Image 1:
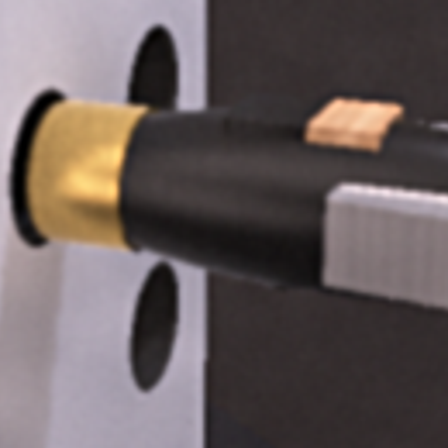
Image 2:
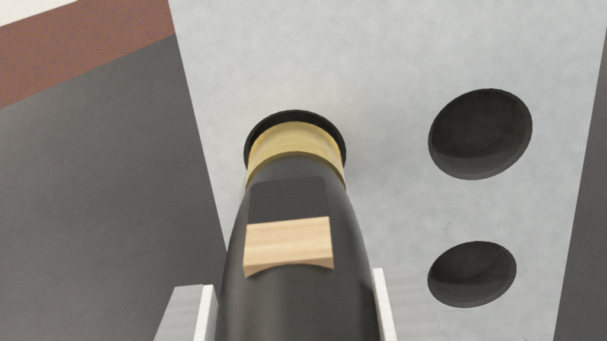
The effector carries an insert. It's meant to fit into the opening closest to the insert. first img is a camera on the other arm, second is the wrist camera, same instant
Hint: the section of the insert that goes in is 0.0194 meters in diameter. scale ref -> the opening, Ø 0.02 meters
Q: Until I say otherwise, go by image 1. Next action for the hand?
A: It's lined up and straight, so push it straight in.
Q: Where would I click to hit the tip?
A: (57, 170)
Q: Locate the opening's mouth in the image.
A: (45, 168)
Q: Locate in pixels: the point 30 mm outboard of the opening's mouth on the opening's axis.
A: (253, 193)
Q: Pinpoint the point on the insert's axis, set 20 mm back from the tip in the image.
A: (195, 186)
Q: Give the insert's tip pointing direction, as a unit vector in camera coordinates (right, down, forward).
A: [-0.92, -0.13, 0.37]
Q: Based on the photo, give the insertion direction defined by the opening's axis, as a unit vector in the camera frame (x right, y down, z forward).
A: [-0.92, -0.13, 0.37]
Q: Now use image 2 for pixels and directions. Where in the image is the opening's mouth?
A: (294, 156)
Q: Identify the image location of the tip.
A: (295, 160)
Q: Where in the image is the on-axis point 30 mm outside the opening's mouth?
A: (296, 245)
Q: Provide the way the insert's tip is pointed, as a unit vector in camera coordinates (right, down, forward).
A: [-0.03, -0.53, 0.85]
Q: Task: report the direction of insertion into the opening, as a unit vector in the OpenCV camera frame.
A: [-0.03, -0.53, 0.85]
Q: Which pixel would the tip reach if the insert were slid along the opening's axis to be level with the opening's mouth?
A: (294, 156)
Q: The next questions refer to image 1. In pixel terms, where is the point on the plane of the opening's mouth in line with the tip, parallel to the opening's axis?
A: (45, 168)
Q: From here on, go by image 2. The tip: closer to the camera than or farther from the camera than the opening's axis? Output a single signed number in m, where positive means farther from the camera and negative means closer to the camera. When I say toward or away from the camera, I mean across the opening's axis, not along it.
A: 0.0000
